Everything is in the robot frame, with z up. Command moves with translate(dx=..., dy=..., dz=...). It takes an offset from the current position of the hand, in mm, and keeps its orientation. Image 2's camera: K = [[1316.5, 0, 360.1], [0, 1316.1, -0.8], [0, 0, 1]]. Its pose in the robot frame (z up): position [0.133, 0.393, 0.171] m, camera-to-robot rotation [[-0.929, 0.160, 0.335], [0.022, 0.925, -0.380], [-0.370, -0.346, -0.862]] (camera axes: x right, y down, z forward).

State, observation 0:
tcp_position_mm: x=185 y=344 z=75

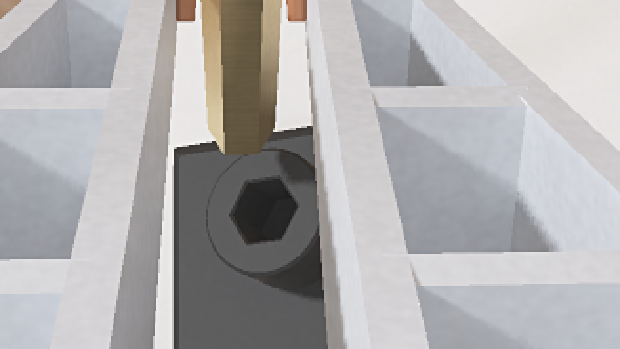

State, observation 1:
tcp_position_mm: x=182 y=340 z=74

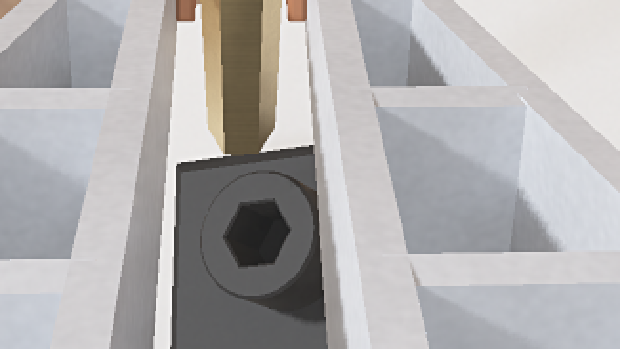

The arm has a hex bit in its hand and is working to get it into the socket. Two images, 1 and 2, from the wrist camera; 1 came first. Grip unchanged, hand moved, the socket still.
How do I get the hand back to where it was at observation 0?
translate(dx=3, dy=4, dz=1)

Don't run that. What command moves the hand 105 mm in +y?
translate(dx=0, dy=105, dz=0)
